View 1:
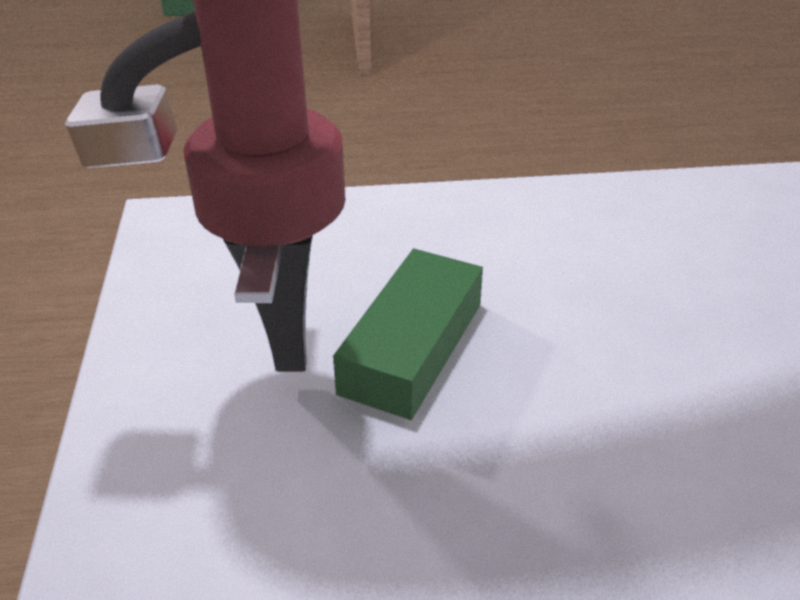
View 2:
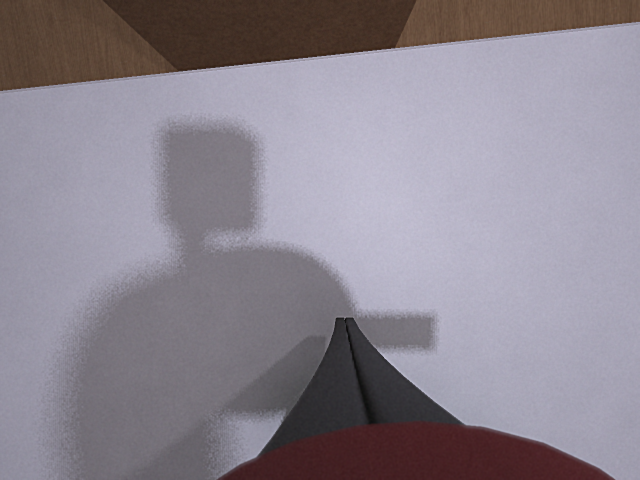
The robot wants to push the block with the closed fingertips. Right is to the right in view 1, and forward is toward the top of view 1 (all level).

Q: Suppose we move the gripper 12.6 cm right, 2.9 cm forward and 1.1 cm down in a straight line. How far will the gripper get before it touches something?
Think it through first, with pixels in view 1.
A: Path of the gripper's tip: (291, 368) to (503, 346)
Height above the table: 0.9 cm to -0.1 cm
After 2.2 cm, a finger hits the block at (343, 341).
Answer: About 2.2 cm
